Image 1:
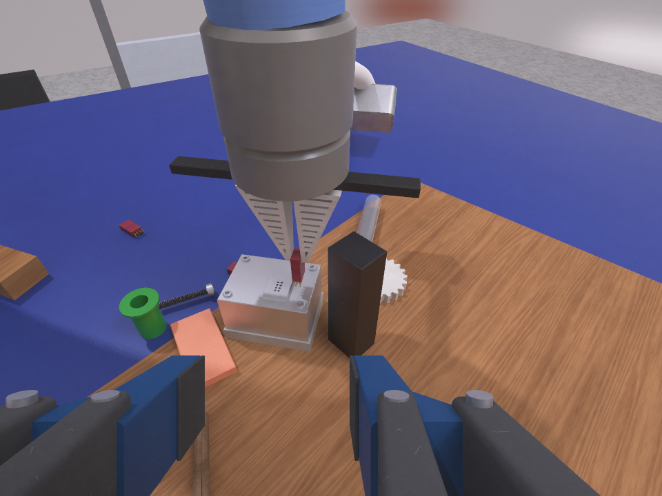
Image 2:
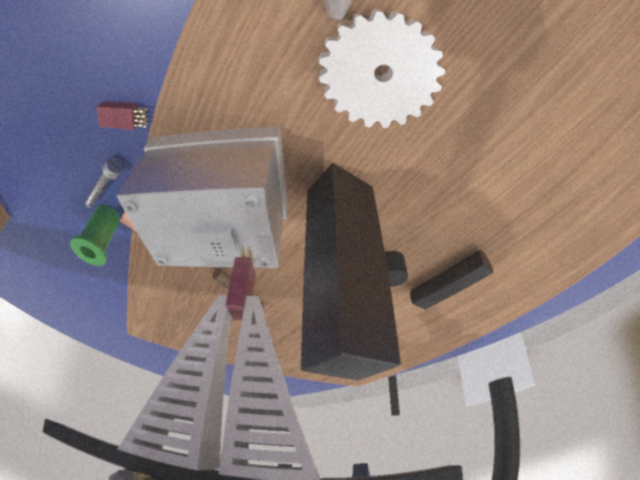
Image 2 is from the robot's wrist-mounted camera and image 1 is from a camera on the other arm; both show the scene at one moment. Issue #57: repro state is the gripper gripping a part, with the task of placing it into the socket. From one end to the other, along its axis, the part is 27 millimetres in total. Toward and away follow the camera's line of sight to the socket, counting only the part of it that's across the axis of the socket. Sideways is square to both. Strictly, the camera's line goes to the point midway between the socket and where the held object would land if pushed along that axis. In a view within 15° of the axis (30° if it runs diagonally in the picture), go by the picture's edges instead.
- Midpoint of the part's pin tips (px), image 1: [299, 282]
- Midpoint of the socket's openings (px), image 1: [278, 286]
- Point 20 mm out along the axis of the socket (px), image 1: [275, 265]
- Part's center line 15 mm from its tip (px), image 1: [298, 266]
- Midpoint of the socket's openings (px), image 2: [217, 249]
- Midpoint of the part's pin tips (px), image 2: [248, 252]
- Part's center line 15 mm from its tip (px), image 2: [242, 285]
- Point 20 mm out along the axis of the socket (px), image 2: [207, 291]
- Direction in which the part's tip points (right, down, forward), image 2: [0.00, -0.76, 0.65]
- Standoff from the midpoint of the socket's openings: 4 mm
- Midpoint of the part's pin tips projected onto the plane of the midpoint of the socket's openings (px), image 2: [249, 245]
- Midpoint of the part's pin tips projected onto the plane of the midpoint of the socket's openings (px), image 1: [299, 286]
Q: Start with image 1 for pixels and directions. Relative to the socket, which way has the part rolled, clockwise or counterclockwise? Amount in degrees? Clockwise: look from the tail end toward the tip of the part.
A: 0°
